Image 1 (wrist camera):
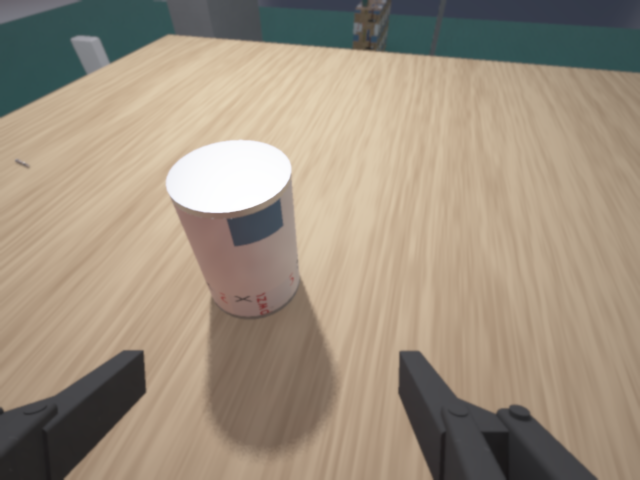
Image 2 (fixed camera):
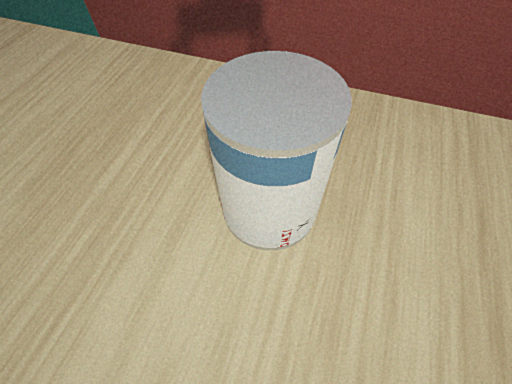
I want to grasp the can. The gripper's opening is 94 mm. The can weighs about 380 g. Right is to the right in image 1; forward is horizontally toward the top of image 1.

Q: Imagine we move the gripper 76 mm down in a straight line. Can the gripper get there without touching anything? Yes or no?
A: Yes
